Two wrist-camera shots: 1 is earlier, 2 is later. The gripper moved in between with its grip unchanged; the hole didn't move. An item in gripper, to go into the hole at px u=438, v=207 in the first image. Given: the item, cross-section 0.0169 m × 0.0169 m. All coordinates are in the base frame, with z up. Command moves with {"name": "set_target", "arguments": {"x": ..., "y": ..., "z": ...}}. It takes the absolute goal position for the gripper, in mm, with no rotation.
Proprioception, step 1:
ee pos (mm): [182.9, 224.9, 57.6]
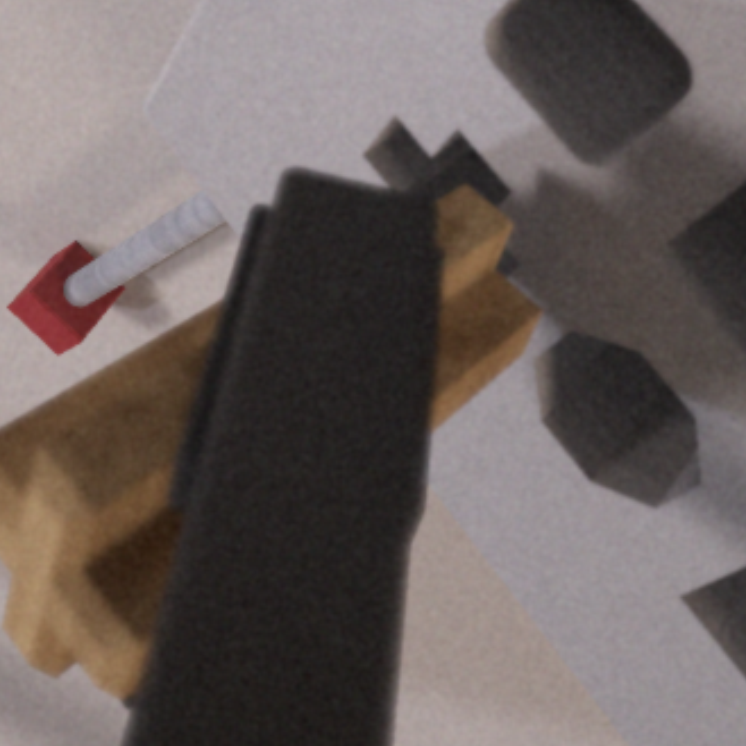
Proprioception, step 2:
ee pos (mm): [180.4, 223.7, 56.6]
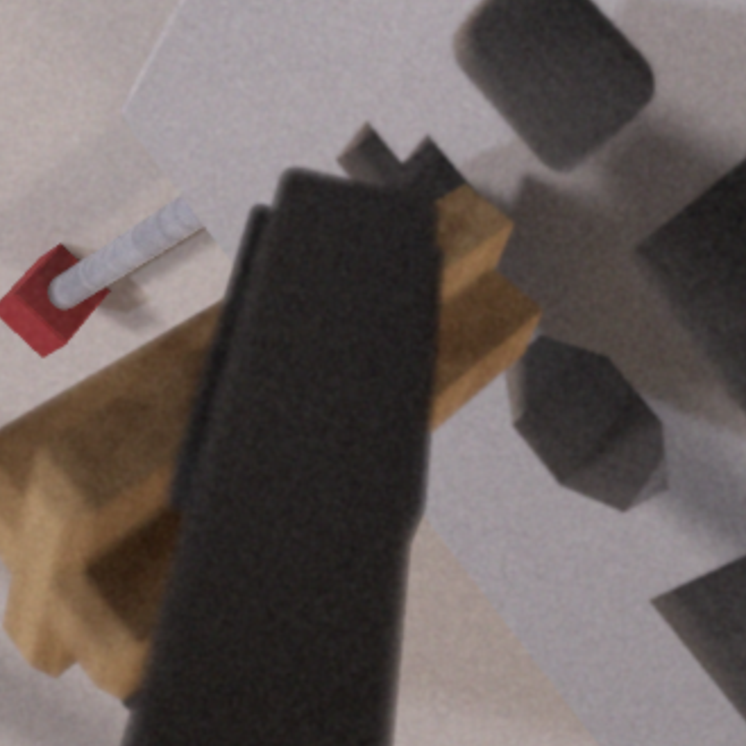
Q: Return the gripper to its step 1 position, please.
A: {"name": "set_target", "arguments": {"x": 182.9, "y": 224.9, "z": 57.6}}
